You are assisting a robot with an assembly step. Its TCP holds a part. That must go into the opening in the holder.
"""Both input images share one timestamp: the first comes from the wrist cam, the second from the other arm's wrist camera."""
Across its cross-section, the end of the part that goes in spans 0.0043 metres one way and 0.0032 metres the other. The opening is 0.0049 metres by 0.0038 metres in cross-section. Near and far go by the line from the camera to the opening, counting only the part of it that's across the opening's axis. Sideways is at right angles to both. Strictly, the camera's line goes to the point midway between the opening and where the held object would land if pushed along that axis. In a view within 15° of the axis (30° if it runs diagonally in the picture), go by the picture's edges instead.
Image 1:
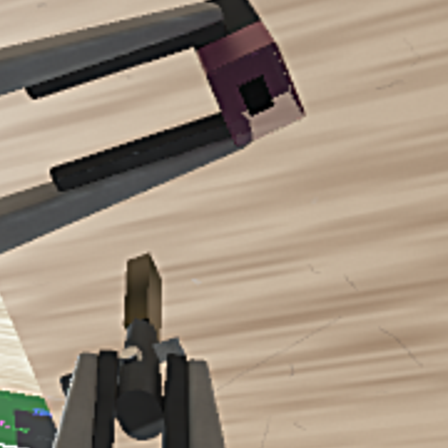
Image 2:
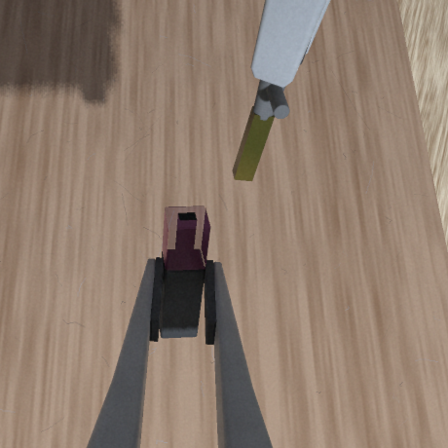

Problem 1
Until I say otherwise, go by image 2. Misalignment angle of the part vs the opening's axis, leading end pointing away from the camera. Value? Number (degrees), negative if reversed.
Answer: +6
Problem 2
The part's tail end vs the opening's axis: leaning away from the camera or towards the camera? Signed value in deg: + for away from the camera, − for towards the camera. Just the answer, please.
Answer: -6
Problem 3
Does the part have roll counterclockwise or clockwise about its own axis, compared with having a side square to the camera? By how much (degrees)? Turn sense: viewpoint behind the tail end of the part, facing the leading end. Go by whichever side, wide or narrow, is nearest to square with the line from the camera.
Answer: Counterclockwise, 20°
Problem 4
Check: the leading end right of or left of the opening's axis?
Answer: Right
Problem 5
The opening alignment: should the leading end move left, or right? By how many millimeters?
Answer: Left, 12.4 mm
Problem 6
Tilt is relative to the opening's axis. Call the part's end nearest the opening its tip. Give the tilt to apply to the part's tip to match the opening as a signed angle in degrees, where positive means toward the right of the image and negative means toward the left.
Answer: +7°
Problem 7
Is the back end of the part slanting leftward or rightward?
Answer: It slants rightward.
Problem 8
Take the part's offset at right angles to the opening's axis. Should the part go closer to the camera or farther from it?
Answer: Farther
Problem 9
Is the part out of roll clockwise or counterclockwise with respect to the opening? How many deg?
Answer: Clockwise, 2°
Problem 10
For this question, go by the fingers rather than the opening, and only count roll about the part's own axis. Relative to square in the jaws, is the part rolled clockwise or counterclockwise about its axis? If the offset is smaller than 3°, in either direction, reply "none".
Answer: Counterclockwise
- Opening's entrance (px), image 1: (256, 96)
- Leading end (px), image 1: (144, 269)
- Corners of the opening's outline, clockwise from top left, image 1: (237, 86), (262, 74), (275, 105), (250, 117)
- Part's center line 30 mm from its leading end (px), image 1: (140, 392)
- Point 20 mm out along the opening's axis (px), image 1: (276, 133)
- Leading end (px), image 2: (242, 176)
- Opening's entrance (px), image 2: (187, 216)
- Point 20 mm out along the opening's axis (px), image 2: (193, 152)
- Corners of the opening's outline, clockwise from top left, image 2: (178, 212), (195, 212), (197, 220), (179, 220)
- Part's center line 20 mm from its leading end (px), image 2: (267, 98)
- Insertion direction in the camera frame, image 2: [-0.04, 0.74, 0.67]
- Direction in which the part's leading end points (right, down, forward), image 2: [-0.15, 0.64, 0.75]
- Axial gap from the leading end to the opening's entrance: 26.5 mm
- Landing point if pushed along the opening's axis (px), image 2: (227, 266)
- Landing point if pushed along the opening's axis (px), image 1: (132, 207)
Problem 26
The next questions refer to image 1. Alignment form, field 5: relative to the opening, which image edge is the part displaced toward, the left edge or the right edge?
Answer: Left edge
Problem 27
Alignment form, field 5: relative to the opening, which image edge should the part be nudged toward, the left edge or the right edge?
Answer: Right edge
